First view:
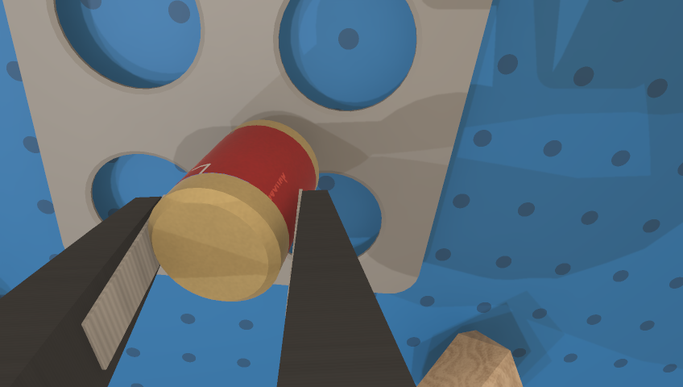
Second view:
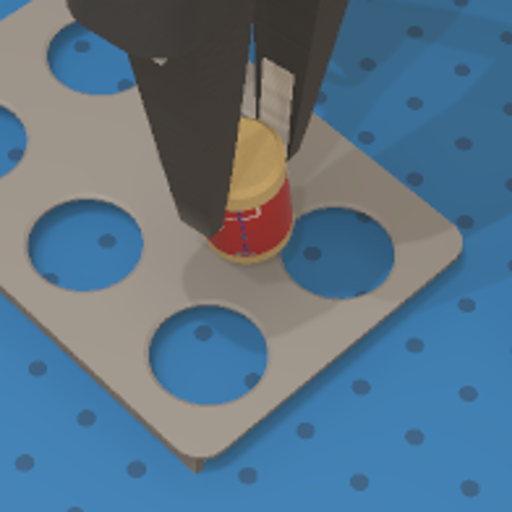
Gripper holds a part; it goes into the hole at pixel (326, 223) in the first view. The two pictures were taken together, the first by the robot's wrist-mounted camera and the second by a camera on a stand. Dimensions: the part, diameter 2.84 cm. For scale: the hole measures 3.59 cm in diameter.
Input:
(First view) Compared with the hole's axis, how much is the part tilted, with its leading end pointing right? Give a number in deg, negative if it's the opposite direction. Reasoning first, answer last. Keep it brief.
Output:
Leading end at (271, 165)
30 mm back along its center line: (230, 223)
If it were straight, that would be at (253, 225)
The difference has a component of 23.0 px left
At about 4.57 px/mm, that's 23.0 / 4.57 = 5.0 mm
Its rear end leans asin(5.0 / 30) = 10° that way, so its leading end points right
So: 10
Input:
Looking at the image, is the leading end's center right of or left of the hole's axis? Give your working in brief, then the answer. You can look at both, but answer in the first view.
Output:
Leading end at (271, 165), hole at (326, 223)
Gap along the axis ≈ 6.4 mm
Pushed straight in, it lands at (274, 155)
Its miss has a component of 61.2 px left
Scale that way ≈ 3.27 px/mm
Offset = 61.2 / 3.27 = 18.7 mm
So: left
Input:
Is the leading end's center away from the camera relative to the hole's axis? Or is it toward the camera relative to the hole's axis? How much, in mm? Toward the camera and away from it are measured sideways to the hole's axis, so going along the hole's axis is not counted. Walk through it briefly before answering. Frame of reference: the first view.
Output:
The first view: leading end at (271, 165), hole at (326, 223)
The second view: leading end at (248, 226), hole at (337, 249)
Let g be the gap along the axis, d the offset away from the first view's camera, and s the offset to the right in the first view
s ≈ -18.7 mm
In the first view it looks -15.8 mm out along the axis: 0.56 g + 0.82 d + 0.1 s = -15.8
In the second view it looks 4.0 mm out along the axis: 0.6 g - 0.53 d + 0.6 s = 4.0
Solving: g = 6.5 mm, d = -21.4 mm
So: toward, 21.4 mm
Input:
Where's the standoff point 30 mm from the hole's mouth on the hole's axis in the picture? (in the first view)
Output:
(323, 288)
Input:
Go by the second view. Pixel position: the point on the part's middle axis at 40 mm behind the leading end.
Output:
(236, 156)
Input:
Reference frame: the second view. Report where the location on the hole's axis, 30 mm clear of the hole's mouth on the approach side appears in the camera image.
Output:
(344, 189)
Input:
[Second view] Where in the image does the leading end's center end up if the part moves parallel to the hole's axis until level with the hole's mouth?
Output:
(247, 238)
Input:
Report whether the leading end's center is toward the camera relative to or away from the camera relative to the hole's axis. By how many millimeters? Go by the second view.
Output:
away, 1.5 mm
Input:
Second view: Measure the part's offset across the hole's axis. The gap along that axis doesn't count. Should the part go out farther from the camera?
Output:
No
